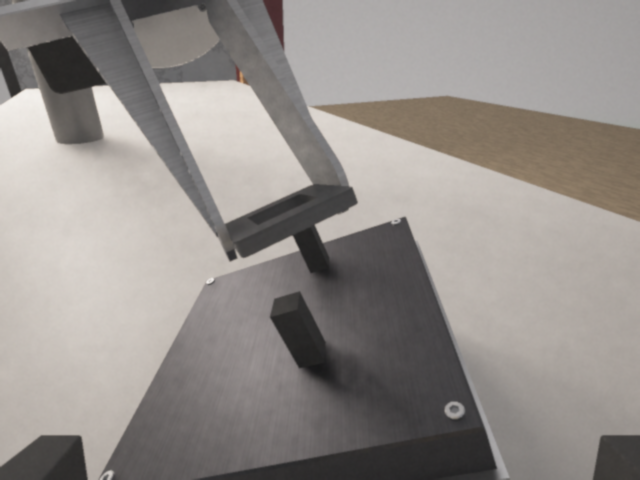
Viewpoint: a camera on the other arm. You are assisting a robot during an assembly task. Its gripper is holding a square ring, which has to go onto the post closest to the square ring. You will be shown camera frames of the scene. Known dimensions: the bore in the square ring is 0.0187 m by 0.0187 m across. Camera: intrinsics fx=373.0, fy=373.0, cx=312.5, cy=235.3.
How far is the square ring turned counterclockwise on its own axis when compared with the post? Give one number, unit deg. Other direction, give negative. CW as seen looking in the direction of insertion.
28

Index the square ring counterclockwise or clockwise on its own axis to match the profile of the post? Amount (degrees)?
clockwise, 28°

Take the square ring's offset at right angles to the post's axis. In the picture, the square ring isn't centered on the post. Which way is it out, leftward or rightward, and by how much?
Rightward, 11.9 mm

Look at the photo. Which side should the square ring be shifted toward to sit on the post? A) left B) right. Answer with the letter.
A

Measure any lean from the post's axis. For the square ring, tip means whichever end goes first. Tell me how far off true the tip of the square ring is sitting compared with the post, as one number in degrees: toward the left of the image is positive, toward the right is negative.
3°

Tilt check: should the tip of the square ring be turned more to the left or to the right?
right

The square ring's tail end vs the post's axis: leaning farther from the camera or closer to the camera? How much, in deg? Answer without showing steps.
farther, 9°

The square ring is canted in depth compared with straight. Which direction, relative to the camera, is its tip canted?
Toward the camera
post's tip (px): [285, 303]
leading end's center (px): [286, 222]
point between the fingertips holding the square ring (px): [291, 229]
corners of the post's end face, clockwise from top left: [274, 298], [299, 290], [297, 309], [269, 317]
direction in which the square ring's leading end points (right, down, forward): [0.36, 0.89, 0.27]
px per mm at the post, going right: 3.1
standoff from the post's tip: 24.9 mm
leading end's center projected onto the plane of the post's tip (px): [317, 286]
